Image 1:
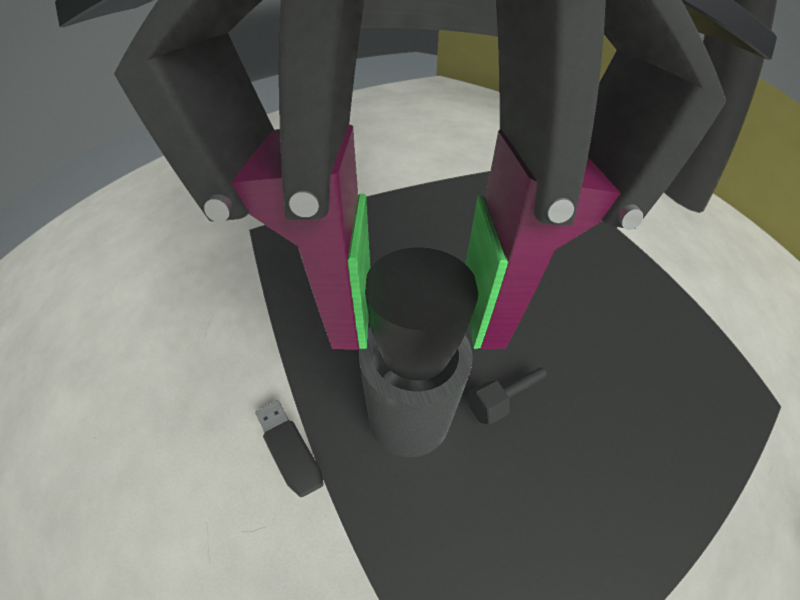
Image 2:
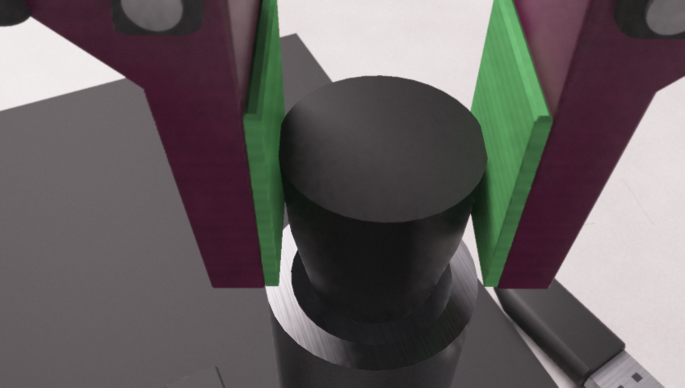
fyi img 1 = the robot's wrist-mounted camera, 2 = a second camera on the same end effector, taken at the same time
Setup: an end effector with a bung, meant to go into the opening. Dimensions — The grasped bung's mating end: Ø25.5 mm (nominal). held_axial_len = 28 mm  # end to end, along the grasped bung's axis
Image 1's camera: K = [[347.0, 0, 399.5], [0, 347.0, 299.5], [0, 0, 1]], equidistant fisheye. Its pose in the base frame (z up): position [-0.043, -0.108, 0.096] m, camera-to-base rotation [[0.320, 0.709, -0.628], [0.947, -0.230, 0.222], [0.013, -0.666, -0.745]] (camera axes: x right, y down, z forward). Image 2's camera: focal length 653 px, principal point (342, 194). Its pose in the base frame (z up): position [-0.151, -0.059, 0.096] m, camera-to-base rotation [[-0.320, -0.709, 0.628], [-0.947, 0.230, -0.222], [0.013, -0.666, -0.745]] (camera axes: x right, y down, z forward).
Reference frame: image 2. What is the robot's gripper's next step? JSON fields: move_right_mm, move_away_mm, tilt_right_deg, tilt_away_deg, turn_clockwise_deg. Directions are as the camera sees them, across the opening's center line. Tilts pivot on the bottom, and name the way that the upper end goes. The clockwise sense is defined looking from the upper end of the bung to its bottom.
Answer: {"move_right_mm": 0.0, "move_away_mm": 0.0, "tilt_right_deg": 0, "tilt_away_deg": 0, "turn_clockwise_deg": 0}
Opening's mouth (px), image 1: (416, 352)
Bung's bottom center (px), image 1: (416, 350)
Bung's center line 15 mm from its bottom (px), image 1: (418, 319)
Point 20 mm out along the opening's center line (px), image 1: (419, 309)
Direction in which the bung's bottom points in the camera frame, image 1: [-0.01, 0.67, 0.75]
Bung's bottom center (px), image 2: (372, 268)
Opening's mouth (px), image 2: (371, 272)
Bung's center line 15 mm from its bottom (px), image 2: (376, 207)
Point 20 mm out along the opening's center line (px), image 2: (378, 189)
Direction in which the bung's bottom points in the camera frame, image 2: [-0.01, 0.67, 0.75]
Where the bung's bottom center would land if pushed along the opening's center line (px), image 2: (371, 272)
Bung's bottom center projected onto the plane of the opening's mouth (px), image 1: (415, 352)
